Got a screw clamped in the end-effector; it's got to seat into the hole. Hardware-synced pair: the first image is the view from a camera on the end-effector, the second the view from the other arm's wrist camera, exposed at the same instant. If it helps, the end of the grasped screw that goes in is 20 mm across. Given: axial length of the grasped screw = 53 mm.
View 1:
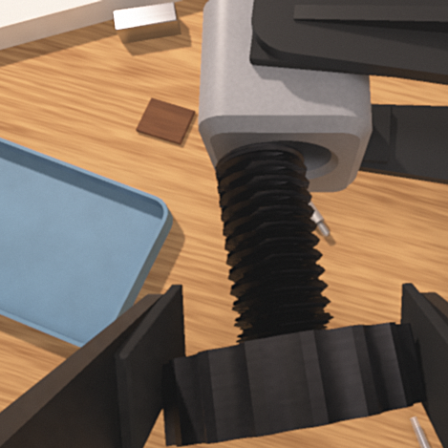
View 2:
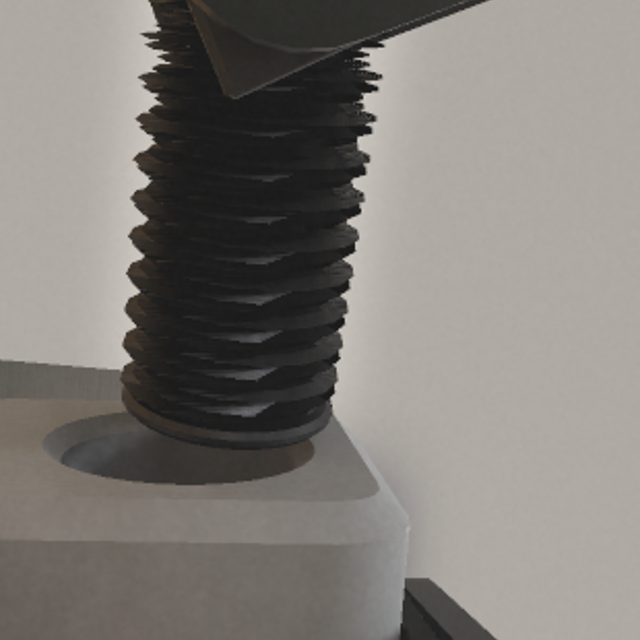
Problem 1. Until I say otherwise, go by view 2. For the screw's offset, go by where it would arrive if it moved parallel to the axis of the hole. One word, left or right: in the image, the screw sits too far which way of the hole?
right

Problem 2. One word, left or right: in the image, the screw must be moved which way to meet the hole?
left

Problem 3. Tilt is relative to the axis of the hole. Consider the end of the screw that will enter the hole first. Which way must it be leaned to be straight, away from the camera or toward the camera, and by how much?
Toward the camera, 9°

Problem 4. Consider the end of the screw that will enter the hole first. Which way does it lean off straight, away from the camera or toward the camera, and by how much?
Away from the camera, 9°

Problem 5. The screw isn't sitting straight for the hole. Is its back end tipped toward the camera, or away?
Toward

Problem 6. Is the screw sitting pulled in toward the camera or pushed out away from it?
Pushed out away from the camera, 5.9 mm.

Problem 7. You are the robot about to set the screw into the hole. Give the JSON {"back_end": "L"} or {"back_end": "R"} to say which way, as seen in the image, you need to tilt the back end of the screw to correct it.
{"back_end": "L"}

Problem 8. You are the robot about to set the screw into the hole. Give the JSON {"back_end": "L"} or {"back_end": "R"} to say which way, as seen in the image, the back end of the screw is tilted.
{"back_end": "R"}

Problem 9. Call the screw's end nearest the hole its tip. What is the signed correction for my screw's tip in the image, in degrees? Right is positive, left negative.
3°
